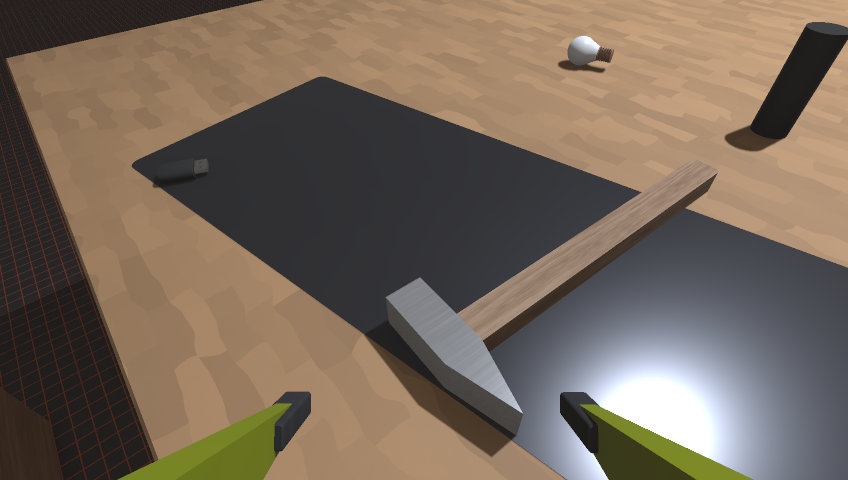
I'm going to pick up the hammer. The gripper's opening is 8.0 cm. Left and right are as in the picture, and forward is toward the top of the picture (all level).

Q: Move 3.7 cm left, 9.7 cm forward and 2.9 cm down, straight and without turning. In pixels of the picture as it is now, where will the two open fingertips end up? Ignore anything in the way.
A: [286, 252] and [436, 252]

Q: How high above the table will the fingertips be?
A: 2.9 cm

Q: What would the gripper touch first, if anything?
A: Nothing
